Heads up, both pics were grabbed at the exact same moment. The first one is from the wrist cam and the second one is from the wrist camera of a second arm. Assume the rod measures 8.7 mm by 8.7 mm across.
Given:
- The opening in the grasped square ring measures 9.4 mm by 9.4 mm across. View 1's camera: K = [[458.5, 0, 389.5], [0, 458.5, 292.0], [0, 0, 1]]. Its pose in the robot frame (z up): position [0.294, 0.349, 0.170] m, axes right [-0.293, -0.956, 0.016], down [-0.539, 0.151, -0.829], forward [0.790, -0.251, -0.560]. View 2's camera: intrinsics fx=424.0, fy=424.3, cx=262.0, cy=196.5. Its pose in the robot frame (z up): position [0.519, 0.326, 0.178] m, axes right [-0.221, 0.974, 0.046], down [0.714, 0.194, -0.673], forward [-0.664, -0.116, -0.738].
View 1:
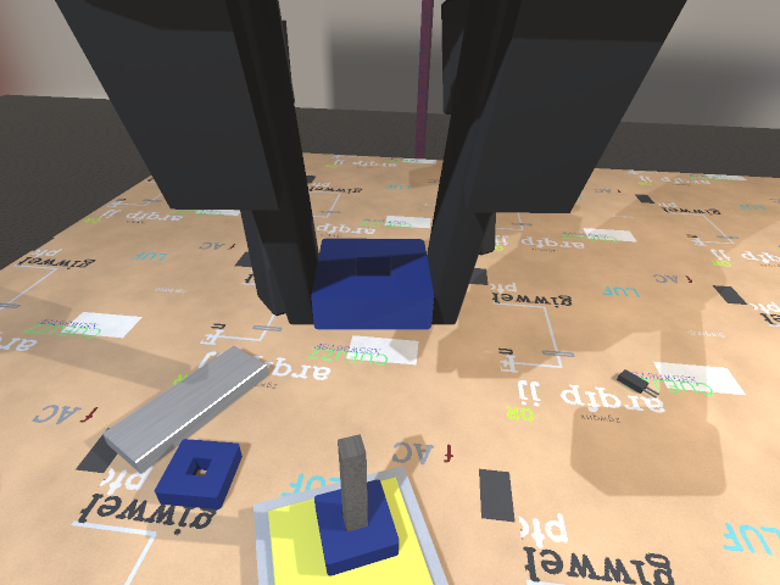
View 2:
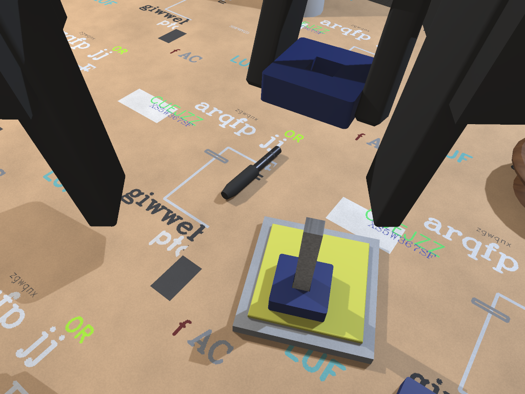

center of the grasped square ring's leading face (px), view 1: (373, 295)
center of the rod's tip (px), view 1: (351, 446)
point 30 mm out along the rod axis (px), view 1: (348, 386)
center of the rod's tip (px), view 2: (314, 226)
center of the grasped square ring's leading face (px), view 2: (319, 93)
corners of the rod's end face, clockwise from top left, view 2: (306, 216), (325, 220), (323, 235), (303, 231)
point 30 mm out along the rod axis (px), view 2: (325, 178)
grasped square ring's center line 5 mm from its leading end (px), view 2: (322, 79)
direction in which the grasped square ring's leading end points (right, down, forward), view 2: [-0.06, 0.70, 0.71]
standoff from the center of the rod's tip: 65.9 mm
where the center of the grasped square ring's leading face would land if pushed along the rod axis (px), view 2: (298, 218)
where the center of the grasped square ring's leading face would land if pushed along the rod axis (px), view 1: (373, 446)
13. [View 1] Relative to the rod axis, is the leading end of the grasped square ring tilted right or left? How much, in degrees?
left, 0.3°
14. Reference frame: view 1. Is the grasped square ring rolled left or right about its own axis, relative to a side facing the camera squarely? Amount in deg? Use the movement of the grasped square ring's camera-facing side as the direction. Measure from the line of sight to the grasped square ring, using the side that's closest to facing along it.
0.0°
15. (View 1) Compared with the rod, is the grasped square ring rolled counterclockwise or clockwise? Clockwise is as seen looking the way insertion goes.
clockwise
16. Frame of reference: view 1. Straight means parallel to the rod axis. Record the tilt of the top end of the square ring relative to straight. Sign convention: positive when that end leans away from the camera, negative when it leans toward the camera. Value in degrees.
-2.0°
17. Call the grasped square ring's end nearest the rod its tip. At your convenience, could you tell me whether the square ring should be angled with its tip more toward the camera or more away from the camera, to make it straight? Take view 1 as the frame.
Toward
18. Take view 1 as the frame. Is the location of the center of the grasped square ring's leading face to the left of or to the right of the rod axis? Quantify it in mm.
right, 8.0 mm
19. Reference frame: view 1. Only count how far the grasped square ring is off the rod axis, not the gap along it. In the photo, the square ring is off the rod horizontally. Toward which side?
The right side
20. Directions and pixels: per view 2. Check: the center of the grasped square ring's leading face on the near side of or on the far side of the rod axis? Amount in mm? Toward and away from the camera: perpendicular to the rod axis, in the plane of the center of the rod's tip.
far side, 2.4 mm
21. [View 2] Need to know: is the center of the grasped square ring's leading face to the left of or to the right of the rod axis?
left
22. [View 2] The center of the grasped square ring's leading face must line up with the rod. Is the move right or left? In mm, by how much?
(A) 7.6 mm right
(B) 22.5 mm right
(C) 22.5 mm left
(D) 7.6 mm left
A
